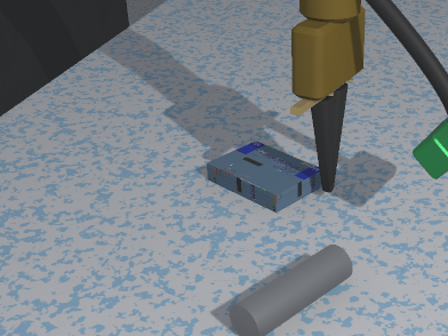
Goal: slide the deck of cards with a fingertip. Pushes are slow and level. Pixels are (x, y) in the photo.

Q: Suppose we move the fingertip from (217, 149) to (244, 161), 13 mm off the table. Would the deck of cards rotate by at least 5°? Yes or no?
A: No
